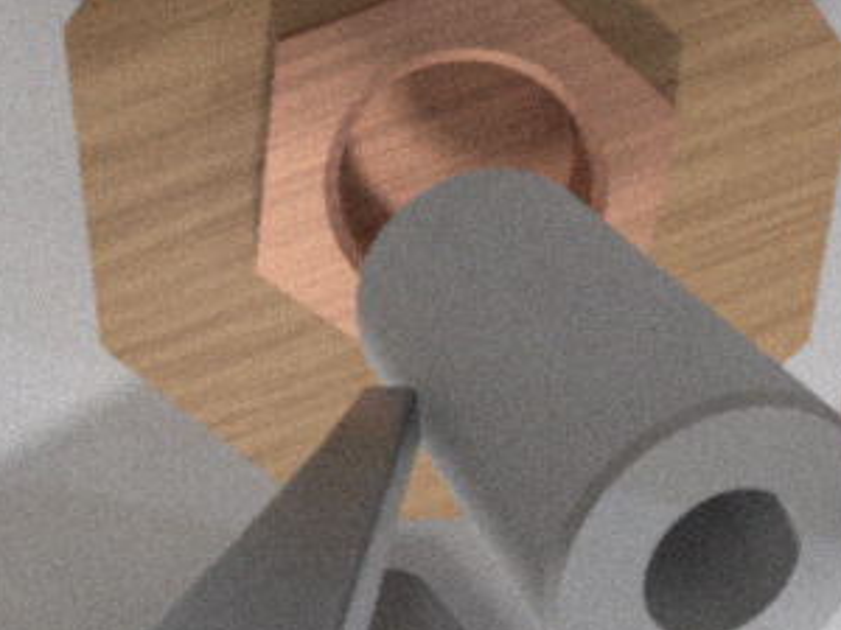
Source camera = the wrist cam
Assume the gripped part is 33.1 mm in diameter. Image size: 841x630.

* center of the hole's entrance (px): (469, 192)
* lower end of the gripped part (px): (487, 298)
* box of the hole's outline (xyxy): [338, 63, 594, 310]
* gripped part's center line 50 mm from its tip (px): (665, 500)
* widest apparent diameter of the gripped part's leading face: 266 px
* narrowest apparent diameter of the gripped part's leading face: 232 px
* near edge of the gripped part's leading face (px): (451, 176)
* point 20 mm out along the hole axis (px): (485, 243)
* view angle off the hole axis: 20°
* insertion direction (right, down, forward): [-0.21, -0.50, 0.84]
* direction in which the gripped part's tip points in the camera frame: [-0.42, -0.47, 0.78]
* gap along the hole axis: 32.5 mm
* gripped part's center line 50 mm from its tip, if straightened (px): (550, 517)
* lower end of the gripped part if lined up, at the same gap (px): (497, 280)
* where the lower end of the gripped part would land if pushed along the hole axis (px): (461, 208)

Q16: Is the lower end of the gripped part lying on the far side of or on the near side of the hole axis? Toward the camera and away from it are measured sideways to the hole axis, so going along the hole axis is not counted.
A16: far side

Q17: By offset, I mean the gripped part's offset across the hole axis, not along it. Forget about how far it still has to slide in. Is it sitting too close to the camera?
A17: No

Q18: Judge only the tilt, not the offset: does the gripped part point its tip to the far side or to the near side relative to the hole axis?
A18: near side
